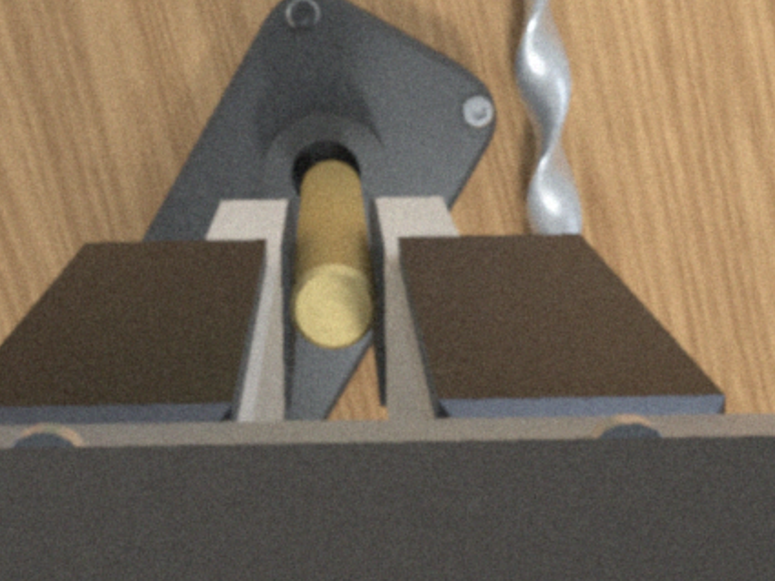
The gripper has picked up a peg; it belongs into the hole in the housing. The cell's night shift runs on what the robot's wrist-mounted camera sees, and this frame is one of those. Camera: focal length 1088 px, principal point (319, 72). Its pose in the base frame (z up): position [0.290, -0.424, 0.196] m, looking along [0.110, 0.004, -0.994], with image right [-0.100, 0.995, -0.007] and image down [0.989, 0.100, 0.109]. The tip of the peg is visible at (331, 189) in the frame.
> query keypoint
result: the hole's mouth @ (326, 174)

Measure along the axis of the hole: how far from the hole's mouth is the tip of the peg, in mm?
Can't tell exactly when looking along the axis: probably 0 to 13 mm. A look from the side would settle it.
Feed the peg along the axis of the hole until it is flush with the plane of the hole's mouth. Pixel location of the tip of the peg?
(331, 186)
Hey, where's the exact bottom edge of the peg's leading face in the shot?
(331, 213)
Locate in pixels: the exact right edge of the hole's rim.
(361, 175)
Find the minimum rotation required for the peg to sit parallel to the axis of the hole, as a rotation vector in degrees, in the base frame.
[0, 0, 0]
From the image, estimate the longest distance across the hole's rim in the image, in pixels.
70
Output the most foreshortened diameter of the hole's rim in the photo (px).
68
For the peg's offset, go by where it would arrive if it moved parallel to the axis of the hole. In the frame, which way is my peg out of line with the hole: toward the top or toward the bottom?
bottom
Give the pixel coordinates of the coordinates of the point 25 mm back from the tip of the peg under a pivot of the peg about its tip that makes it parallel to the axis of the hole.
(332, 227)
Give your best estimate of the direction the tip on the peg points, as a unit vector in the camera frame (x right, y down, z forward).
[0.01, -0.11, 0.99]
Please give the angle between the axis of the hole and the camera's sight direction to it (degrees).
12
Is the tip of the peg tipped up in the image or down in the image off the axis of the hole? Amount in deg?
0 degrees
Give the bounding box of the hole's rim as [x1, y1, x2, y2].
[291, 140, 360, 209]
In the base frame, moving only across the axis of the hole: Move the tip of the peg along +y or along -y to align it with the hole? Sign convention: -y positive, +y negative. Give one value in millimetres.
1.1
